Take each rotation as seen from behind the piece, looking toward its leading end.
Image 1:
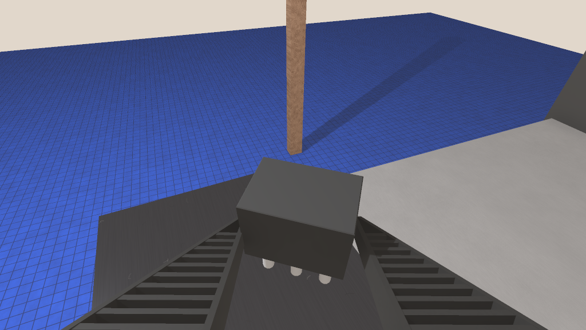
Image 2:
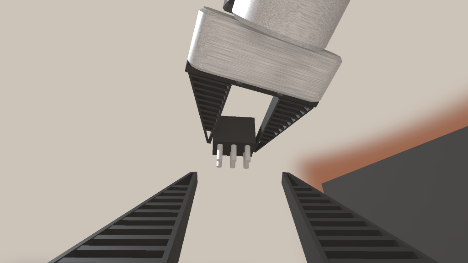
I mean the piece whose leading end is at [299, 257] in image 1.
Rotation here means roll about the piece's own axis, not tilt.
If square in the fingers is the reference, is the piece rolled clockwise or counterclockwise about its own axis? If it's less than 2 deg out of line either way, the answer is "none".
Clockwise
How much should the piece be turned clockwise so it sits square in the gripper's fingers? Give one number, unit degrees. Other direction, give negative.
-16
